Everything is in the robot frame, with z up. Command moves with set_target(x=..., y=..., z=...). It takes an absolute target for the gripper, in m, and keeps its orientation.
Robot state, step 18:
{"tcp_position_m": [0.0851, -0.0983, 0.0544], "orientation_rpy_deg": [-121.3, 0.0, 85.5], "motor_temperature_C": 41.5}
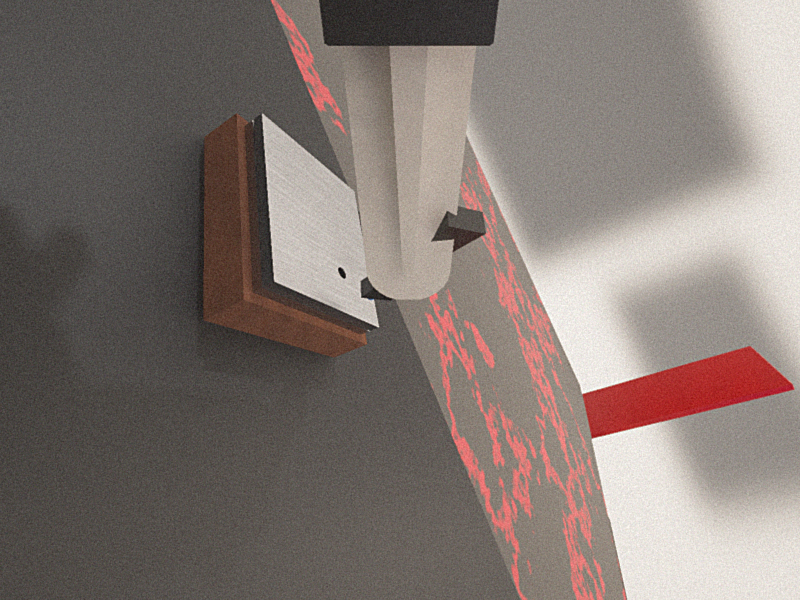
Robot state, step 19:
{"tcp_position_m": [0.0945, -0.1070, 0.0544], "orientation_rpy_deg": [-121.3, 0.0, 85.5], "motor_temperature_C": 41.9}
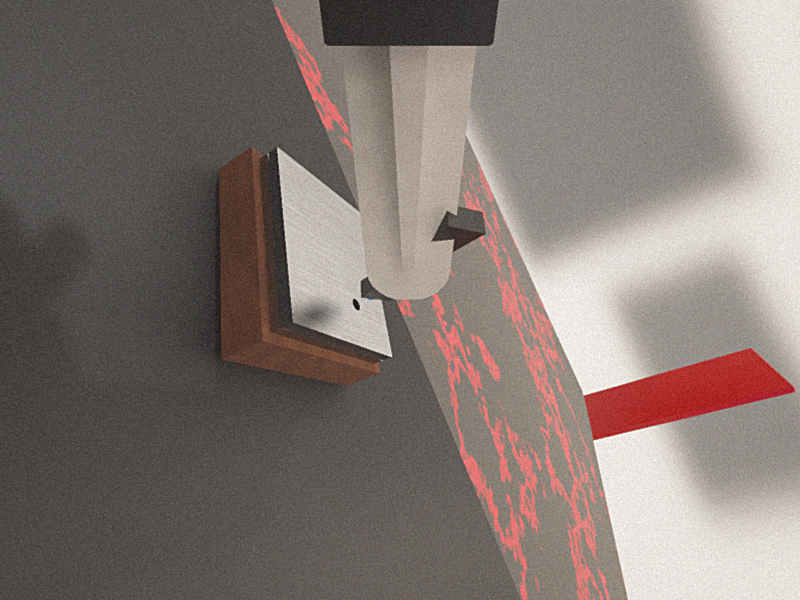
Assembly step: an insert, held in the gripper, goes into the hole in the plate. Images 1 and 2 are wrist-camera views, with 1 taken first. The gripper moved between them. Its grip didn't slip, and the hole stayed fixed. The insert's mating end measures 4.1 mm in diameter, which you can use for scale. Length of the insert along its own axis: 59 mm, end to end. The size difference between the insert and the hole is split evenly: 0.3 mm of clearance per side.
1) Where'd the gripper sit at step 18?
[0.0851, -0.0983, 0.0544]
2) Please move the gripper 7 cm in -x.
set_target(x=0.0245, y=-0.1070, z=0.0544)
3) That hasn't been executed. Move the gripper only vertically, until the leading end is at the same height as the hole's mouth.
set_target(x=0.0945, y=-0.1070, z=0.0471)
